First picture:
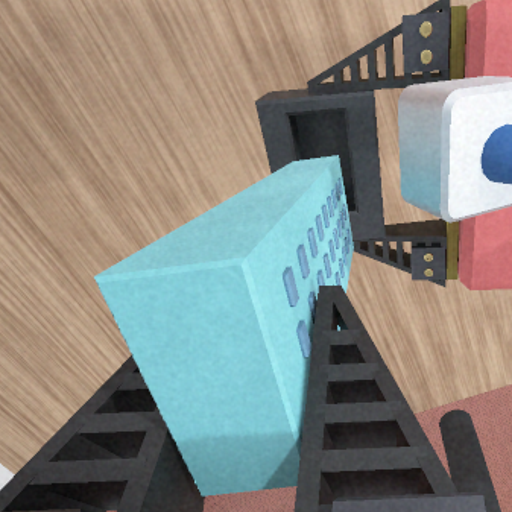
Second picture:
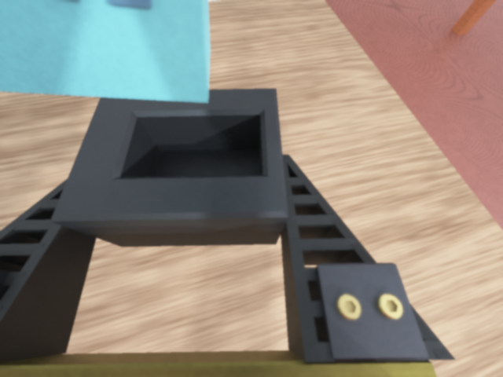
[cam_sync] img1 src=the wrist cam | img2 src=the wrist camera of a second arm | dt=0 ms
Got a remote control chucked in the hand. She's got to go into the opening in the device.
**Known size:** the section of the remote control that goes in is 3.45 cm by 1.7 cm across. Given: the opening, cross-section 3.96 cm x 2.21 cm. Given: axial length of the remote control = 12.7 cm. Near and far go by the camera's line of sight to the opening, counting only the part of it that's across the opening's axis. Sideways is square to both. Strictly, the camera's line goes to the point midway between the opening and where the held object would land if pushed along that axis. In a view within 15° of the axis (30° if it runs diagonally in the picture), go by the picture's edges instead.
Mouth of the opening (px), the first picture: [324, 167]
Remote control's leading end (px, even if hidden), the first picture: [325, 206]
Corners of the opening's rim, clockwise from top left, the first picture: [288, 116], [344, 111], [355, 211], [306, 216]
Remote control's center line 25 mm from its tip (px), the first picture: [317, 220]
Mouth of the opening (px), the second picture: [194, 140]
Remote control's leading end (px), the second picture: [121, 69]
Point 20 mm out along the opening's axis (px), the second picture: [171, 80]
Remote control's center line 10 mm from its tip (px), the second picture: [95, 10]
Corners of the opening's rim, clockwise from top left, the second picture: [135, 113], [260, 111], [263, 172], [117, 175]
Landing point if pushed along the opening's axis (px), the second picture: [164, 142]
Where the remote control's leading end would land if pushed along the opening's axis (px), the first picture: [328, 188]

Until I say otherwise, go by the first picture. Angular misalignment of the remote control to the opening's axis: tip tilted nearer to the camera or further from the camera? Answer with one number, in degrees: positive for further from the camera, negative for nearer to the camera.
7

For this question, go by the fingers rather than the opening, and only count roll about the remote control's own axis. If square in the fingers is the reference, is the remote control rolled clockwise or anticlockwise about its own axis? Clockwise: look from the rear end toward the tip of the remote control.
Anticlockwise

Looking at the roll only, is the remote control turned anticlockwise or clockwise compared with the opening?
Anticlockwise

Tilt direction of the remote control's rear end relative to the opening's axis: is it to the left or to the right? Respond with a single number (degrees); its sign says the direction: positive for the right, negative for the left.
-4

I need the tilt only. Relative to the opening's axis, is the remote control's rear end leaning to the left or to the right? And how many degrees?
Left, 4 deg

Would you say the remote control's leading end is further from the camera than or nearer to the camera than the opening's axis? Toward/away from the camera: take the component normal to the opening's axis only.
Further

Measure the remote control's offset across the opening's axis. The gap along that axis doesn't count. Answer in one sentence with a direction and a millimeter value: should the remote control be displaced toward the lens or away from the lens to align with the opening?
It should be displaced 8.1 mm toward the lens.

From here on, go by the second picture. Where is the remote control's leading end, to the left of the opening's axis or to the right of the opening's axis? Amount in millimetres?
Left, 8.0 mm

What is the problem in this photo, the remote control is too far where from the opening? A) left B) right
A
